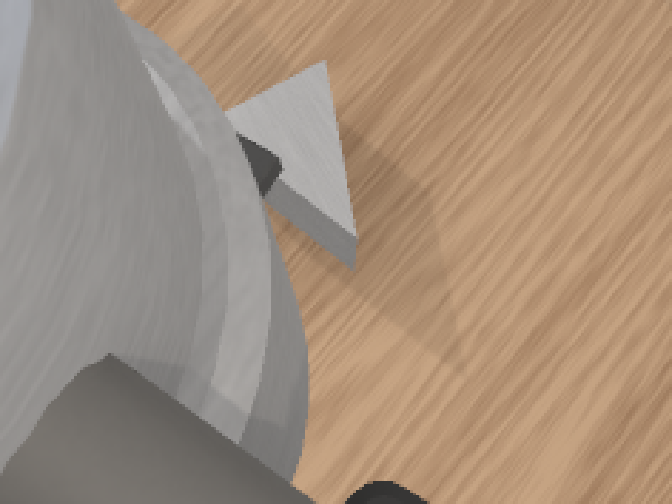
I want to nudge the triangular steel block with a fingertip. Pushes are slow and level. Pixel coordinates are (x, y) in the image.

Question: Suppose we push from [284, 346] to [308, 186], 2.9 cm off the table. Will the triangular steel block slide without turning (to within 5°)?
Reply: No.
